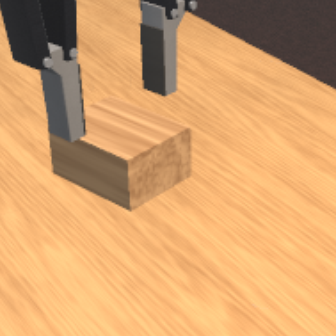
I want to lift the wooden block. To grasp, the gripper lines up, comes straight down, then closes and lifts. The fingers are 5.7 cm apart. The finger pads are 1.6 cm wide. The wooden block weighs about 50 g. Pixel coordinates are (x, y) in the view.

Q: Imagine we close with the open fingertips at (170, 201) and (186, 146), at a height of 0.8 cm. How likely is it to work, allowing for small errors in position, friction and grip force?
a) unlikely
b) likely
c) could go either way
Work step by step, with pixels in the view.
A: Way in: clear.
The fingers overlap it by 2.2 cm from their tips.
They meet a corner or a slope.
That's too steep for friction to hold.
Answer: a
